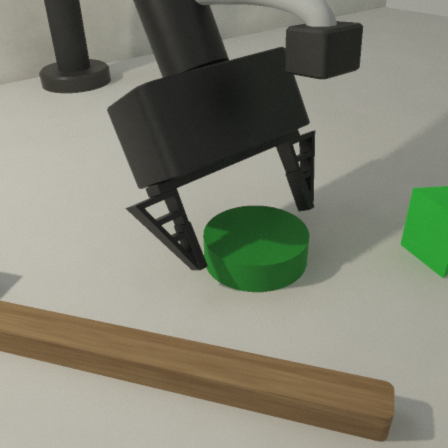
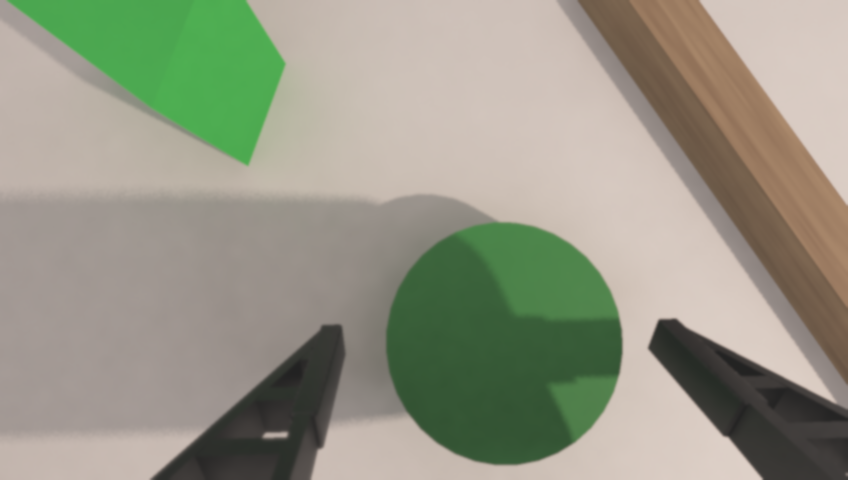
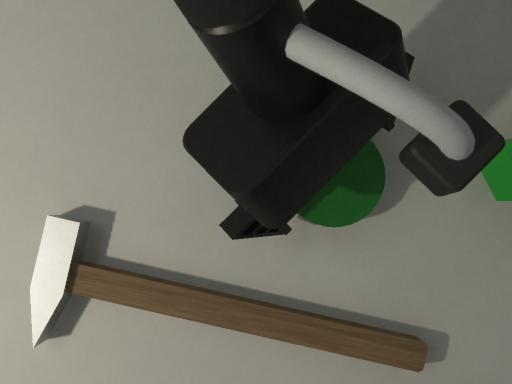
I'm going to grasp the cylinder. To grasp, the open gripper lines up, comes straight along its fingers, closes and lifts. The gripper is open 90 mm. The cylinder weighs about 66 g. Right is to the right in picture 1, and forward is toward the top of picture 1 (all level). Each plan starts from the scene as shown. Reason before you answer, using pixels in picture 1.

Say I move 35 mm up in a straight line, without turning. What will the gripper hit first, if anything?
Path of the gripper's tip: (257, 236) to (258, 189)
Height above the table: 18 mm to 52 mm
Nothing is in the way.
Answer: Nothing

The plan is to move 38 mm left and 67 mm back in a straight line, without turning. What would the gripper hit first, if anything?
Path of the gripper's tip: (257, 236) to (193, 310)
Height above the table: 18 mm to 18 mm
After 13 mm, a finger hits the cylinder at (288, 213).
Answer: The cylinder
